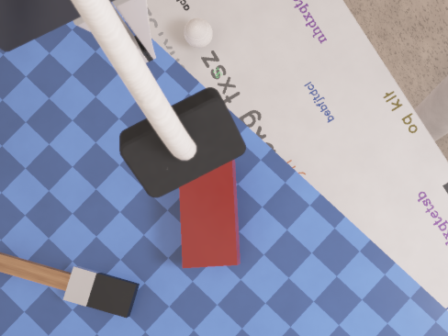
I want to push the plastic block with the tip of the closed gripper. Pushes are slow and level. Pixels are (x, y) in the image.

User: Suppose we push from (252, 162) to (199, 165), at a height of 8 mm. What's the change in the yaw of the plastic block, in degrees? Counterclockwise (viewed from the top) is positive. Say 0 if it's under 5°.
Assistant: 32
